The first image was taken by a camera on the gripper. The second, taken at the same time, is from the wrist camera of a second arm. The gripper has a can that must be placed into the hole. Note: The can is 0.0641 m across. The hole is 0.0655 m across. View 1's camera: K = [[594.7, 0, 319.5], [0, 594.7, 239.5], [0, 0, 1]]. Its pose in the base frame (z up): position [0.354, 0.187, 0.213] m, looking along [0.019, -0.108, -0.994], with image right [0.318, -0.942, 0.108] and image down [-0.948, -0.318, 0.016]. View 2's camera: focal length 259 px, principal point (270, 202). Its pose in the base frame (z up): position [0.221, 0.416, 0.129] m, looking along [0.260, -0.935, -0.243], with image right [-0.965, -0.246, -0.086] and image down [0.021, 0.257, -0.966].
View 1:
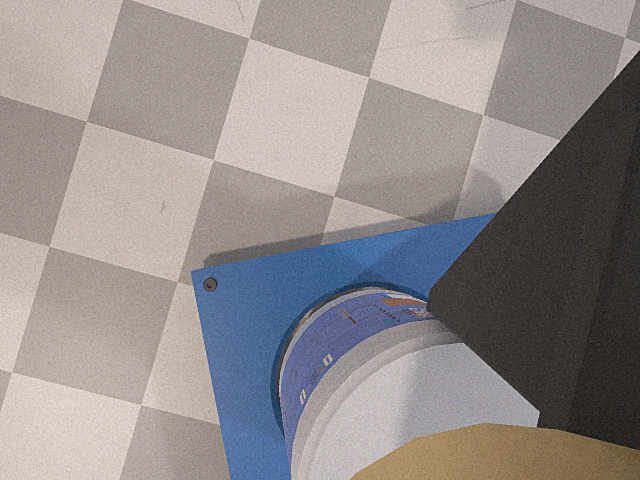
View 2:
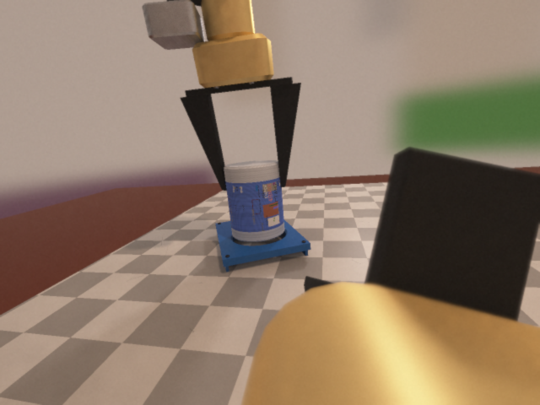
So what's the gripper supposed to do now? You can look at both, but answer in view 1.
It's lined up and straight, so slide it straight in.
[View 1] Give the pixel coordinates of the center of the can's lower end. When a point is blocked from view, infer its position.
(374, 384)
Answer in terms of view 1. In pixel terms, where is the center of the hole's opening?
(372, 383)
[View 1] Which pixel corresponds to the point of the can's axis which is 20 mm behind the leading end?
(387, 401)
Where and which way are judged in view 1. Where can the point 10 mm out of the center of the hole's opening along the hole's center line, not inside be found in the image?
(379, 391)
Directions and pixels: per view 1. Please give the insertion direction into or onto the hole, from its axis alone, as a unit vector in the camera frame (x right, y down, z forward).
[-0.11, -0.02, 0.99]
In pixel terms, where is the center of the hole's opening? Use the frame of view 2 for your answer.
(259, 234)
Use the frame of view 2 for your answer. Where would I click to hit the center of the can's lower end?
(258, 232)
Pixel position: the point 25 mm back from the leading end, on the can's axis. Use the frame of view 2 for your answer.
(256, 212)
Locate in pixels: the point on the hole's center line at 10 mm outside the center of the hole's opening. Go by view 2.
(258, 226)
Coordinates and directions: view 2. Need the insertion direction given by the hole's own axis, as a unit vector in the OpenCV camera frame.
[0.09, 0.97, 0.24]
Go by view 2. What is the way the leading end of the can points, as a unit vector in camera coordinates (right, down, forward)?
[0.08, 0.97, 0.24]
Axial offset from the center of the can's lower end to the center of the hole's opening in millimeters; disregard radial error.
2 mm
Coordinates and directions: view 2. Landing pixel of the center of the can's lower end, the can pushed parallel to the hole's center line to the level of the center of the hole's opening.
(258, 234)
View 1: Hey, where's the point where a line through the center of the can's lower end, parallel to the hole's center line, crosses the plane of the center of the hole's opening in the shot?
(373, 382)
